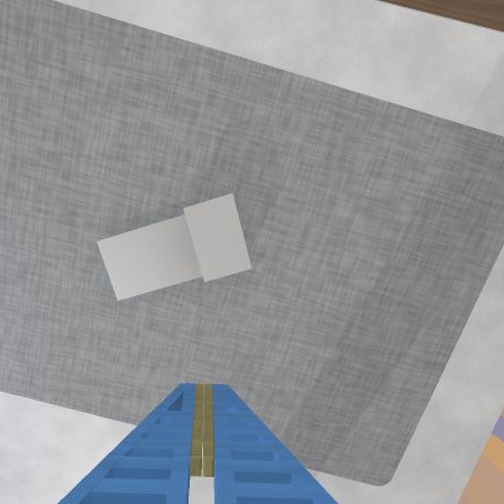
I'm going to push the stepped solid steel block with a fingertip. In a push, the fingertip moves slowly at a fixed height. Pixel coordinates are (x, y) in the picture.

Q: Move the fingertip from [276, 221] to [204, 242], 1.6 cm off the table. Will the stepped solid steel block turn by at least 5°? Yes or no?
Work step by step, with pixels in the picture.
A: In the picture, it goes mostly left.
The center of mass is at [194, 245].
The push's line passes through the center of mass.
Pushing left, through the center of mass, slides it with almost no turn.
Answer: No
